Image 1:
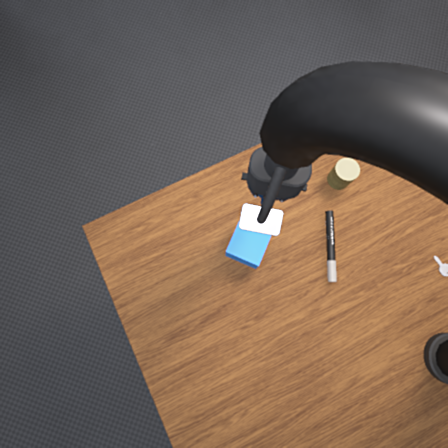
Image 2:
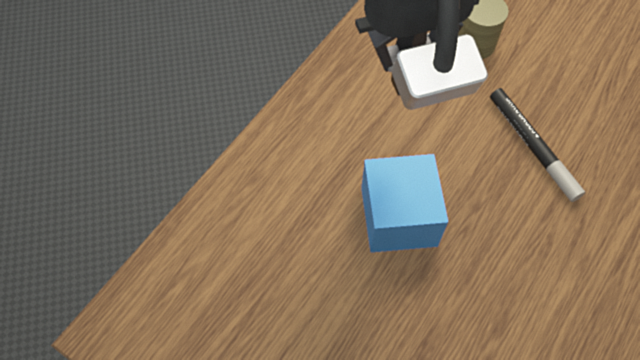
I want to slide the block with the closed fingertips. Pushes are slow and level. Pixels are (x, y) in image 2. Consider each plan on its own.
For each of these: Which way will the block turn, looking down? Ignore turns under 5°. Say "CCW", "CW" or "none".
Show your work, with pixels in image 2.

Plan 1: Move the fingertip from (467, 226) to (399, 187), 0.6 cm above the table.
Center of mass: (401, 203)
Looking along the push, its line passes 2.4 cm right of the center of mass.
Pushing on the right turns it counterclockwise.
Answer: CCW

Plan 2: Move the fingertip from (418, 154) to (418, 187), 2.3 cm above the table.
Center of mass: (401, 203)
Looking along the push, its line passes 1.5 cm left of the center of mass.
Pushing on the left turns it clockwise.
Answer: CW
